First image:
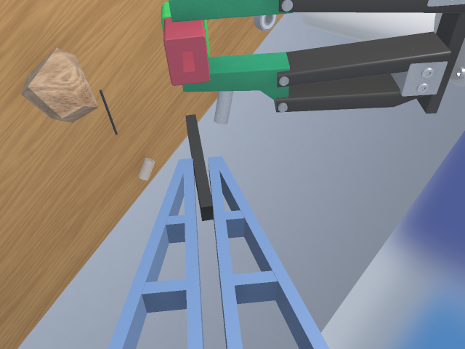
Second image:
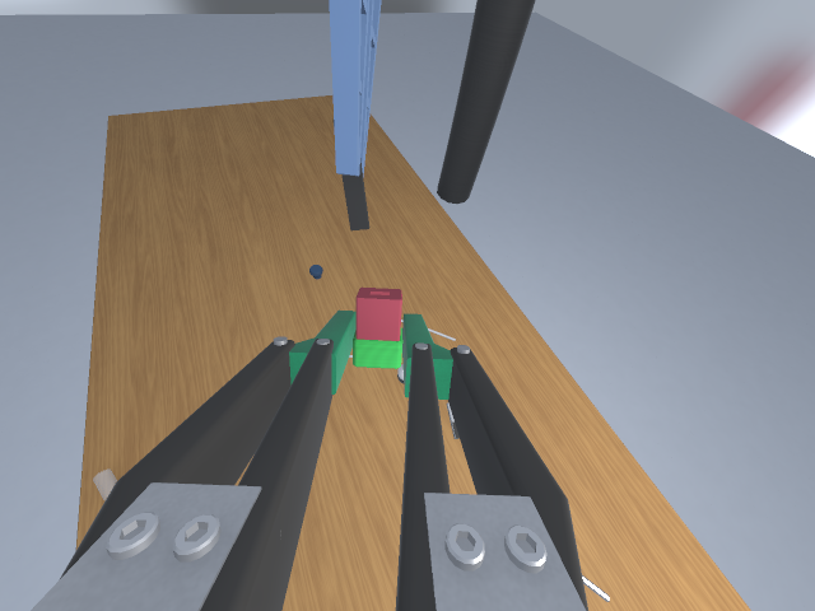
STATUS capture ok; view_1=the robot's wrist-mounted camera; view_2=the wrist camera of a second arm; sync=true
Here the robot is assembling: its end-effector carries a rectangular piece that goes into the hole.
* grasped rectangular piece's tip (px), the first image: [191, 122]
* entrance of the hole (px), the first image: [187, 61]
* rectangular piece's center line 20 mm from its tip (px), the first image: [198, 161]
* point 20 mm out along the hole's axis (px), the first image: [189, 86]
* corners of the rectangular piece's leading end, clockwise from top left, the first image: [185, 115], [195, 114], [196, 129], [187, 130]
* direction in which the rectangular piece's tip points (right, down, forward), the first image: [-0.18, -0.78, 0.59]
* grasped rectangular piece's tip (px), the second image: [360, 229]
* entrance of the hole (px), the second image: [380, 293]
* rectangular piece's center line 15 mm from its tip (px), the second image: [355, 193]
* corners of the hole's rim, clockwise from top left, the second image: [370, 291], [389, 292], [389, 295], [370, 294]
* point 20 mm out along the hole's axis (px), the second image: [381, 252]
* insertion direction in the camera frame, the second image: [-0.05, 0.93, 0.36]
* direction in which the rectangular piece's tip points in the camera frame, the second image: [0.09, 0.90, 0.42]
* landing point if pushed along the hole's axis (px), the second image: [359, 291]
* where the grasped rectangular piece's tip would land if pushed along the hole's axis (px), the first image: [188, 82]
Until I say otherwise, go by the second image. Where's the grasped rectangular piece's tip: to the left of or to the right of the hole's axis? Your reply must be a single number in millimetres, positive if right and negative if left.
-9.8
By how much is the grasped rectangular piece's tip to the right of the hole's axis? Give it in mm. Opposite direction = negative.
-9.8
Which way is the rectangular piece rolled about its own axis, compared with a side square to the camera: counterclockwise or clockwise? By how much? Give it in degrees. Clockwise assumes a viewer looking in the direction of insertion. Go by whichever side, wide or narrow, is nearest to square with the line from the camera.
Can't tell exactly from this view: probably between 19° clockwise and 14° counterclockwise. A closer look or another angle would help.
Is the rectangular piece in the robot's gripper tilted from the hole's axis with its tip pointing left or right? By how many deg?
9° right
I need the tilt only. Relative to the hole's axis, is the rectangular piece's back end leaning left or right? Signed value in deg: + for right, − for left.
-9
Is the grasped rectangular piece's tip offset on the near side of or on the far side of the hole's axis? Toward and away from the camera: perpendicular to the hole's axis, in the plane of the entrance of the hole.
far side
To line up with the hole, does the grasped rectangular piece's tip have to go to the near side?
yes
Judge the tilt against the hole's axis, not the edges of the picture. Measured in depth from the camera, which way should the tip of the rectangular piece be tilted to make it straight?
Toward the camera
